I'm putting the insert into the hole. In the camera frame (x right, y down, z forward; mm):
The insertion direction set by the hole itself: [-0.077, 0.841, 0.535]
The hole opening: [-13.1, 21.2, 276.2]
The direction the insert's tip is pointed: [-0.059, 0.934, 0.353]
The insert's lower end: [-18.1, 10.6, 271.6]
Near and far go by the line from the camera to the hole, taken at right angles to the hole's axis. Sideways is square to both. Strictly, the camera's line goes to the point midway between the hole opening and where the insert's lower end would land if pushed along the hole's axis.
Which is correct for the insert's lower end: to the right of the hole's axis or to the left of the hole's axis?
left
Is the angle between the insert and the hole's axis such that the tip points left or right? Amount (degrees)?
right, 1 deg
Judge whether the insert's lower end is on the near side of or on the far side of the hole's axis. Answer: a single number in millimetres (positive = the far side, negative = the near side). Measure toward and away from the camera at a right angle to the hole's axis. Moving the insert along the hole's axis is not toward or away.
1.9
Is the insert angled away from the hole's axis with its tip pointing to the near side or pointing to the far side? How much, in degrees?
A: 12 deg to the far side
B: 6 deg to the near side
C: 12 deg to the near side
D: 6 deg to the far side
C
